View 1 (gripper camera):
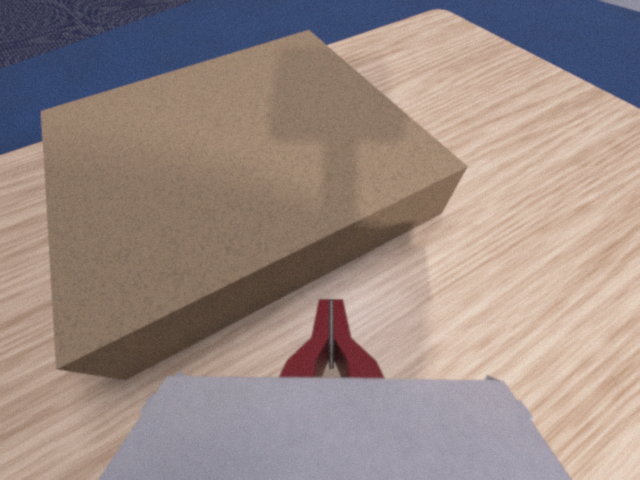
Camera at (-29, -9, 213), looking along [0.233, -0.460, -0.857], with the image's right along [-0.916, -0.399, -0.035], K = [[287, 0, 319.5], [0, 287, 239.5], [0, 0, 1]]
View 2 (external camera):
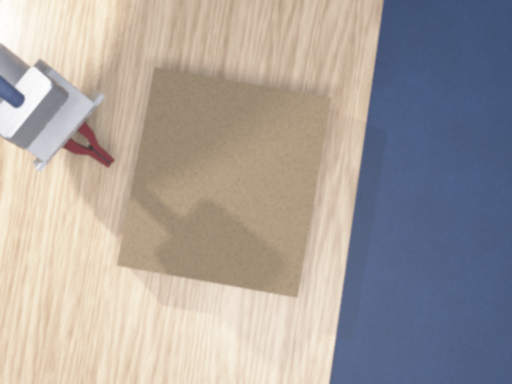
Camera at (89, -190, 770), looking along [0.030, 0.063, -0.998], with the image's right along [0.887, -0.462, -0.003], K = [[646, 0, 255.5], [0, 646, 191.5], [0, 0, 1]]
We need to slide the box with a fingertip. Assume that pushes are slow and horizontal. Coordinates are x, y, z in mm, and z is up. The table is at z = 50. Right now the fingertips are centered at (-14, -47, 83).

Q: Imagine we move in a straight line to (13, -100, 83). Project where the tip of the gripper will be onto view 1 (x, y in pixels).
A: (323, 206)

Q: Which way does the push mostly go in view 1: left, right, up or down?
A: up

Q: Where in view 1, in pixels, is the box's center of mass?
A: (239, 162)

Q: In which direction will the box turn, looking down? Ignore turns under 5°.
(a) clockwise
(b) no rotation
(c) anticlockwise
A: c
